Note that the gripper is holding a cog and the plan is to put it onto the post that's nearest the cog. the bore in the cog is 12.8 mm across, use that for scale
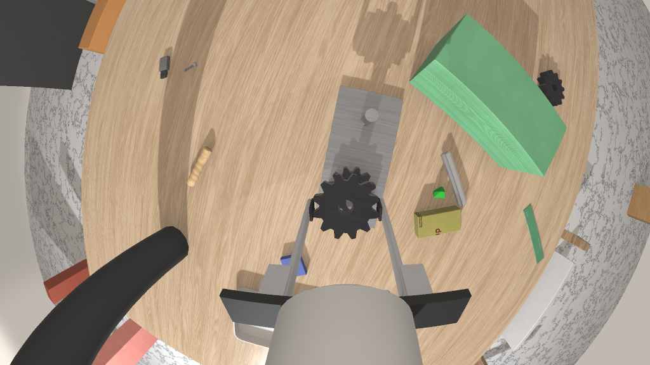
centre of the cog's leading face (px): (345, 204)
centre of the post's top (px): (352, 203)
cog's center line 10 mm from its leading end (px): (345, 206)
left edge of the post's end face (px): (346, 203)
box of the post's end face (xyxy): [346, 197, 359, 209]
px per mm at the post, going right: 1.1
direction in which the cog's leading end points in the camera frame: [0.07, -0.07, 0.99]
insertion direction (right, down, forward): [0.08, -0.17, 0.98]

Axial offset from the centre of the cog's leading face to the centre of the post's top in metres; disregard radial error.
Can't tell exactly at this size: roughly 0.000 to 0.016 m. A closer look would help.
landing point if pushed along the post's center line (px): (345, 202)

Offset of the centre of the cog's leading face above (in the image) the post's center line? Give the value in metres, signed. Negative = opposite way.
0.001

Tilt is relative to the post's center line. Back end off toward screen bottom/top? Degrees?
Toward screen top, 6°

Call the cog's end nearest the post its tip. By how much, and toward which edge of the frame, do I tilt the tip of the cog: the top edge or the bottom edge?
6° toward the top edge
